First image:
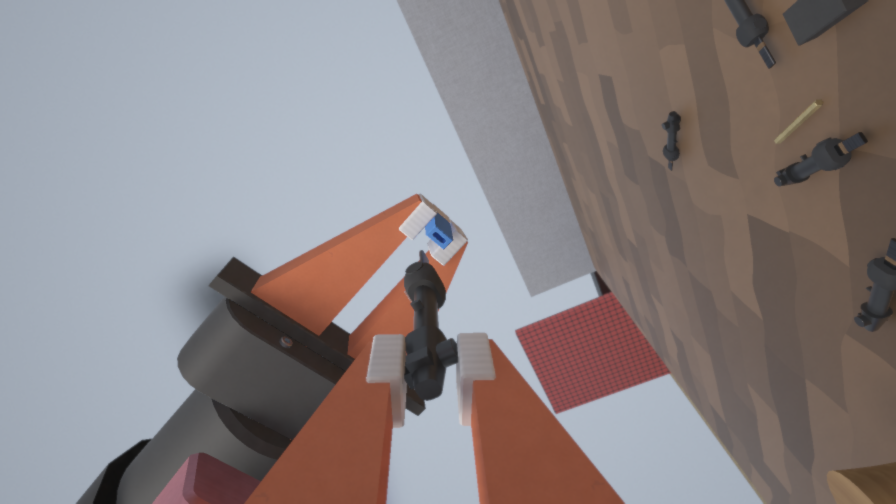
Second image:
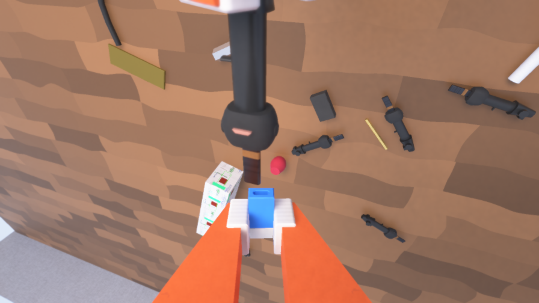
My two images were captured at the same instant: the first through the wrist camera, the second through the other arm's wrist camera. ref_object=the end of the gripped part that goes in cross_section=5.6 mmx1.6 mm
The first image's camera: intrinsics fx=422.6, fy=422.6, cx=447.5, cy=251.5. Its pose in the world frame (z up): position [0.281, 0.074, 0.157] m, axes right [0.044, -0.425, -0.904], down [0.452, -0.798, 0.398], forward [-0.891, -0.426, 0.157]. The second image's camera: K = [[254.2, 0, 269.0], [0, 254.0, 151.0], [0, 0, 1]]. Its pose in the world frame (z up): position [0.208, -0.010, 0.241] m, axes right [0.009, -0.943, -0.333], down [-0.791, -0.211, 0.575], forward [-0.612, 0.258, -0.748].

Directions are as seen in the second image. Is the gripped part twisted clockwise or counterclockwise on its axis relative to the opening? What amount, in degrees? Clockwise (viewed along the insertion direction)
20° clockwise

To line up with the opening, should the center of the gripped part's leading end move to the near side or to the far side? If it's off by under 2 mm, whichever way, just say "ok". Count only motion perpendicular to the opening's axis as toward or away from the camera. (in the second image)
Far side

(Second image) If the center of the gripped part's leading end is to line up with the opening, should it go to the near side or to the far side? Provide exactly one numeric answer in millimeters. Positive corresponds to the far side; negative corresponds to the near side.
5.5

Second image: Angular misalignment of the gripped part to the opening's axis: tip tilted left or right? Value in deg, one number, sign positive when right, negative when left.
0

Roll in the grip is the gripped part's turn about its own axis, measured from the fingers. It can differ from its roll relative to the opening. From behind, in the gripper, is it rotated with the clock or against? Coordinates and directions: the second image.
against

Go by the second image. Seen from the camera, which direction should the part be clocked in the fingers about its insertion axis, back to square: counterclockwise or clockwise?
clockwise
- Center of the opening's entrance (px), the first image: (439, 237)
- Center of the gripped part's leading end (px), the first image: (424, 256)
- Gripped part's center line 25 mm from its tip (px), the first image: (425, 294)
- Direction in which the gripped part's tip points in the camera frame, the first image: [-0.07, -0.44, 0.89]
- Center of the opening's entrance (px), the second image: (261, 192)
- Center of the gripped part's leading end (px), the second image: (252, 182)
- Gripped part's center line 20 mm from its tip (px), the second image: (250, 128)
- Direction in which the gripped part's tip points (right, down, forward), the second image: [-0.02, 0.80, 0.59]
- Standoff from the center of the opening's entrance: 10.5 mm
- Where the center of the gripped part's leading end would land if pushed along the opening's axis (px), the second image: (253, 204)
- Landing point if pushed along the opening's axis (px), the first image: (423, 243)

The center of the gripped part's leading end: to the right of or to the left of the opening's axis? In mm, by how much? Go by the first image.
6.0 mm left

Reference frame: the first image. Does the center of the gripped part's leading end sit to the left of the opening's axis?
Yes
